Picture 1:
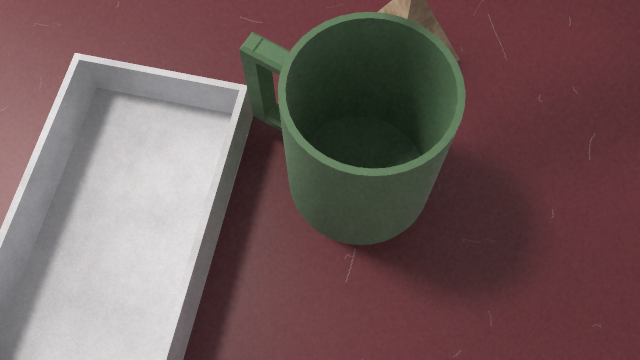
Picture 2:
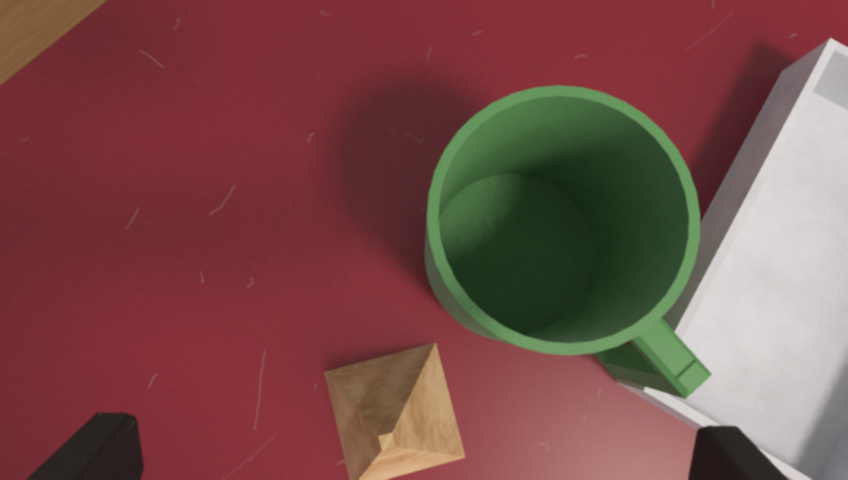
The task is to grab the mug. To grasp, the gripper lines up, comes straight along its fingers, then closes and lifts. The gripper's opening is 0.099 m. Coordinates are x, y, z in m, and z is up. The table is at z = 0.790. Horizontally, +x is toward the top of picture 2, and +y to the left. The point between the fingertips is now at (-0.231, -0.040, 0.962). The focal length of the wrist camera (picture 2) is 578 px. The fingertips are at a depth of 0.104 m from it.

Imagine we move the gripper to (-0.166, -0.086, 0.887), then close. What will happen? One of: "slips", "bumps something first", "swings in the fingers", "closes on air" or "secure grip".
secure grip

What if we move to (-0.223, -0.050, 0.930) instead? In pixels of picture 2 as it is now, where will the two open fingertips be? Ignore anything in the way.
(251, 380) and (671, 390)

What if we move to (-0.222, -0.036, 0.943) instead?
(169, 384) and (633, 394)
